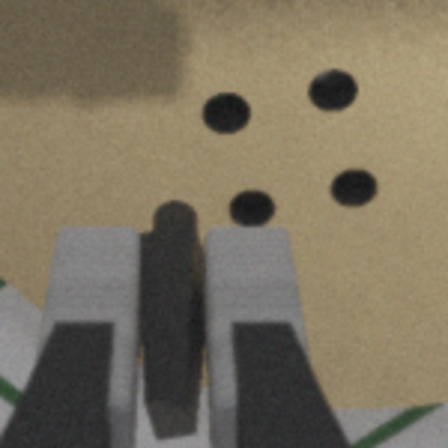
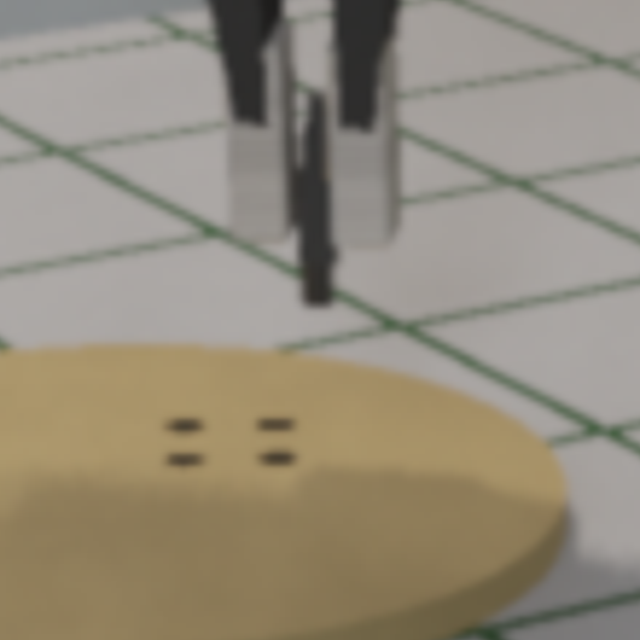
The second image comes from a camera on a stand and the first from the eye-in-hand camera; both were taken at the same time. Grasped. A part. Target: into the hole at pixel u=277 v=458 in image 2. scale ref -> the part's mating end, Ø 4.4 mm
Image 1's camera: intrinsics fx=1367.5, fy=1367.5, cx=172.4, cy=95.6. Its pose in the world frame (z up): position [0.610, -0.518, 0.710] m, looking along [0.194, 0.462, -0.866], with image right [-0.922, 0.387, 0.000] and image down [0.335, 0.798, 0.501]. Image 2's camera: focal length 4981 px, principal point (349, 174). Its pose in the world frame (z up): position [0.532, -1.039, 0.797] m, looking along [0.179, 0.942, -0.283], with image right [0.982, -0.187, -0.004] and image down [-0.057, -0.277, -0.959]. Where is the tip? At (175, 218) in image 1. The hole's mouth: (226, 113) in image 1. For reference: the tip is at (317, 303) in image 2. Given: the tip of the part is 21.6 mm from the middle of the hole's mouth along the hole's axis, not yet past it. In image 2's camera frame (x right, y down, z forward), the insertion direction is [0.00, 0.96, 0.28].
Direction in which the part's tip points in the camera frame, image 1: [0.02, -0.50, 0.87]

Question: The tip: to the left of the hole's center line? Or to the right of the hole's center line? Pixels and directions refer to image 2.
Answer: Right

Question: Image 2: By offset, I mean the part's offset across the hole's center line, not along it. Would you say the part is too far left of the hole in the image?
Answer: No
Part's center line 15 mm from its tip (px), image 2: (318, 190)
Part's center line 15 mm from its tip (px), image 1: (172, 318)

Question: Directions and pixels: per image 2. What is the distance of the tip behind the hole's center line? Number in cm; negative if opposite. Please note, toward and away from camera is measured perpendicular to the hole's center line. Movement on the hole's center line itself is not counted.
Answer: -0.2

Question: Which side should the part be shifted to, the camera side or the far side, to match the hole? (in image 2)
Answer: The far side, 2 mm.
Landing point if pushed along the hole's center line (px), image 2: (318, 464)

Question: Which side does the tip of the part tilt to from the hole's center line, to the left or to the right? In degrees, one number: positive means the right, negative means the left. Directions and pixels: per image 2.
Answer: -0.9
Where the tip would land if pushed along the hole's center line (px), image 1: (175, 104)
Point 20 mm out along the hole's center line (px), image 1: (233, 218)

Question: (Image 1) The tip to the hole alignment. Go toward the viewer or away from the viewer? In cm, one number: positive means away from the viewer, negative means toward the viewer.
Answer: 0.1

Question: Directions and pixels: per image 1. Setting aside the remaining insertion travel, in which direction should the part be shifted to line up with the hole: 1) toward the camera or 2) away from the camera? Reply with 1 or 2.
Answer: 2
